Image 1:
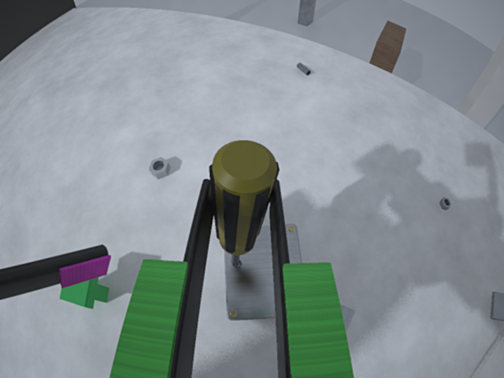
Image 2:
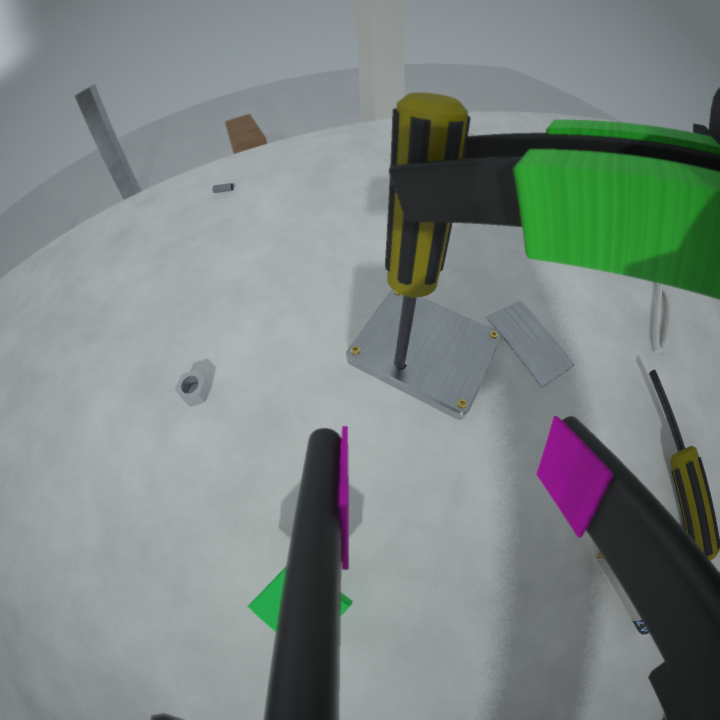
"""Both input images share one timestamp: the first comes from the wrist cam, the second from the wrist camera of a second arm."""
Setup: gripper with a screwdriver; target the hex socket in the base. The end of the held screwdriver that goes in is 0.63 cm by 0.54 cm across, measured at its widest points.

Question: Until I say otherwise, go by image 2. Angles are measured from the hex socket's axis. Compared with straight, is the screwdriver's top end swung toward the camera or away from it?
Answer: The top end is swung away from the camera.
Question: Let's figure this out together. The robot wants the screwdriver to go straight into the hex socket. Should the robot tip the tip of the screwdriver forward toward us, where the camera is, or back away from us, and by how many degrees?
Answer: Back away from us, 4 degrees.
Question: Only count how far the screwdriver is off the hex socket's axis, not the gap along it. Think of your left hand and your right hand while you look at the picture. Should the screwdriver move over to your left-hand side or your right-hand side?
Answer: It should move over to the right-hand side.
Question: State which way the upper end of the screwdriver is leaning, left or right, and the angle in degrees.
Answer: Right, 2 degrees
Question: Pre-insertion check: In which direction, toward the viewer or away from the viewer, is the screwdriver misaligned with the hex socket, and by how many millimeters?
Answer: Toward the viewer, 1.9 mm
